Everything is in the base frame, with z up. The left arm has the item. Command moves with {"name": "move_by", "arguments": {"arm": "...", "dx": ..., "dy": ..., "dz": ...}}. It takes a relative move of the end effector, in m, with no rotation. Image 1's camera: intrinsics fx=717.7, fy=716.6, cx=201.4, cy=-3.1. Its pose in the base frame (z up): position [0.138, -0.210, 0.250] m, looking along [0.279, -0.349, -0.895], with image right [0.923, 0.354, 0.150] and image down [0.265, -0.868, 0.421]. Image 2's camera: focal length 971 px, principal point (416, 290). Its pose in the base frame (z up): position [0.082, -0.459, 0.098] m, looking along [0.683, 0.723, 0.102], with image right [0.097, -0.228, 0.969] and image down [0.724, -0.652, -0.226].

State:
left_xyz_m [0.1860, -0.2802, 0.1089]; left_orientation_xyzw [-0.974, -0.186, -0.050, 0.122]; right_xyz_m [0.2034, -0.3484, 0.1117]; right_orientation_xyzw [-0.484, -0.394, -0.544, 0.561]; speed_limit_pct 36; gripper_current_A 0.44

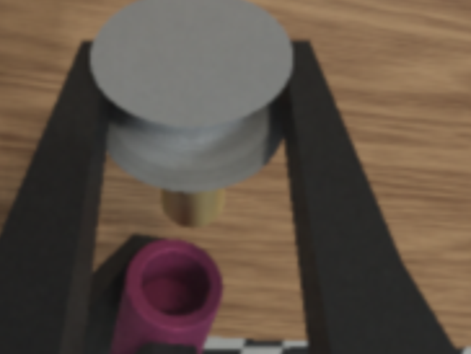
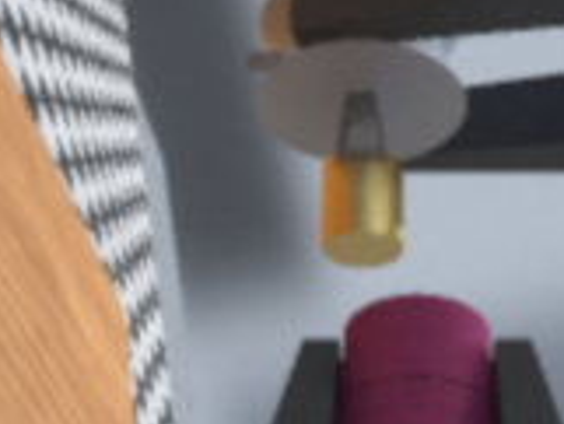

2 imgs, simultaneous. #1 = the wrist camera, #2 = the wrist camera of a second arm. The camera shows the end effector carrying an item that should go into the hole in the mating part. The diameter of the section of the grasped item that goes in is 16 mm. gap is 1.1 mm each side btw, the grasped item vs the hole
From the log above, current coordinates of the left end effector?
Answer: [0.1860, -0.2802, 0.1089]

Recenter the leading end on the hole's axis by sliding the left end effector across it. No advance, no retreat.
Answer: {"name": "move_by", "arguments": {"arm": "left", "dx": -0.0015, "dy": -0.0029, "dz": 0.0099}}

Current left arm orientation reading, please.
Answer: [-0.974, -0.186, -0.050, 0.122]

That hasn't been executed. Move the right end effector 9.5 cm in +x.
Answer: {"name": "move_by", "arguments": {"arm": "right", "dx": 0.0950, "dy": 0.0000, "dz": 0.0000}}
